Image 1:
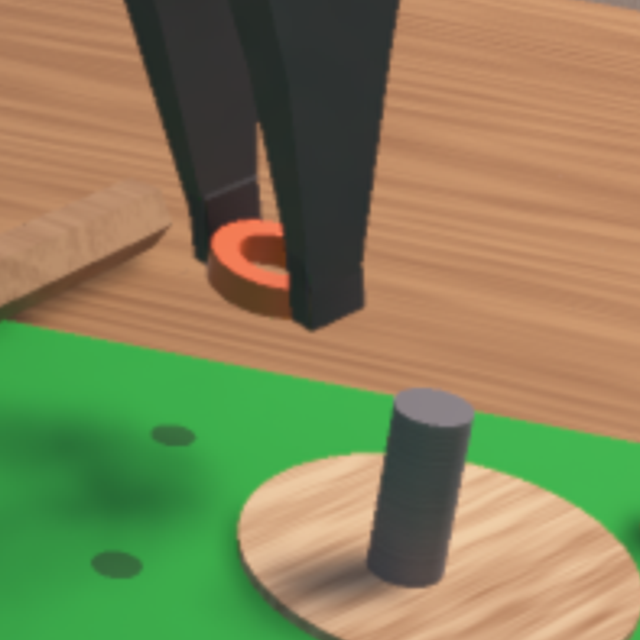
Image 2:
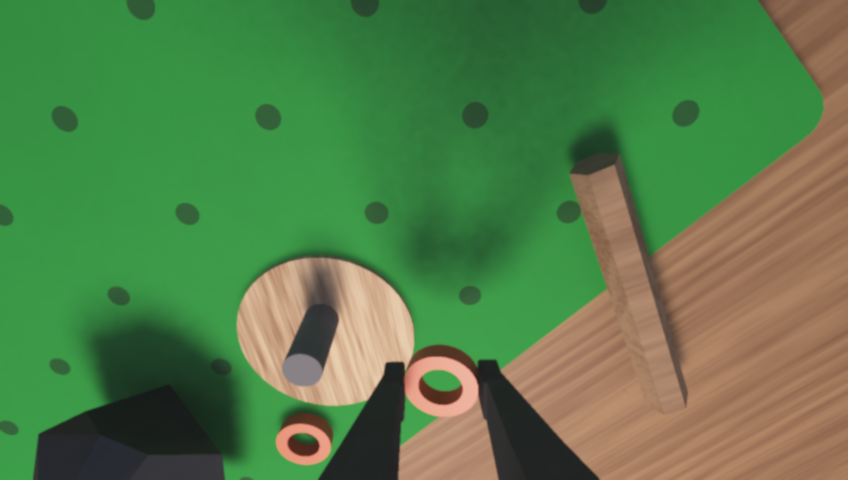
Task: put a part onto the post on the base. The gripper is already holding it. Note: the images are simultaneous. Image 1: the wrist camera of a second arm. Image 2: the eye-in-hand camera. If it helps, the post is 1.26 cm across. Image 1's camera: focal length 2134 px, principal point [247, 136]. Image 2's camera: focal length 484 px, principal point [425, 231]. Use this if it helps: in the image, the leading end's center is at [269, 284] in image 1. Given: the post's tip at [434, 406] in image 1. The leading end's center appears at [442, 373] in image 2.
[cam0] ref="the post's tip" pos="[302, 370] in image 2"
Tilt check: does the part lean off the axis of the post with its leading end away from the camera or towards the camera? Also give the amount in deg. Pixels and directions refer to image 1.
6 deg away

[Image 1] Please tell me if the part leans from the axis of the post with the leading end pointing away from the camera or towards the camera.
away

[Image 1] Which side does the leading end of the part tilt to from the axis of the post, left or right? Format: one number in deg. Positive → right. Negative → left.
-5

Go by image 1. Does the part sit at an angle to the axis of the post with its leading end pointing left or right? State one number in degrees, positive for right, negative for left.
-5

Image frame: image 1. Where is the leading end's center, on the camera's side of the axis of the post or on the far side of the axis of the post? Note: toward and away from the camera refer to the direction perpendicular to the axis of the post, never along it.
far side

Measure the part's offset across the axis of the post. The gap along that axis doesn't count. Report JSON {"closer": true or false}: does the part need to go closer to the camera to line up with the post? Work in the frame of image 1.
{"closer": true}

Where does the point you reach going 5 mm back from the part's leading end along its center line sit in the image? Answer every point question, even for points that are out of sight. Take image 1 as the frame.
[275, 259]

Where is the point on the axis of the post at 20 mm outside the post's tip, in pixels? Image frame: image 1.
[455, 289]

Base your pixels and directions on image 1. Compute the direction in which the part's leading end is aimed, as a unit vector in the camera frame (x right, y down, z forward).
[-0.21, 0.88, 0.44]

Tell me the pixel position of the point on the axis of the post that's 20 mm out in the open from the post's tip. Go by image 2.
[283, 419]

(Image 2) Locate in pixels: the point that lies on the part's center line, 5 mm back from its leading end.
[440, 385]

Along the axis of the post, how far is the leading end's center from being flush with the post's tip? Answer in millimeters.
2 mm

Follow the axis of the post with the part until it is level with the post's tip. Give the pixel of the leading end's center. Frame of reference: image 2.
[442, 370]

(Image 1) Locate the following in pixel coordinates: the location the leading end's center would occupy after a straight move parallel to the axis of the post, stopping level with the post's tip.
[267, 293]

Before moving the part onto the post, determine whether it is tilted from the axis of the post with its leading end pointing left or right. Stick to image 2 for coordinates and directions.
right

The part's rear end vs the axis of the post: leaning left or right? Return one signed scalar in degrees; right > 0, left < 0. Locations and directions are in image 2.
-8
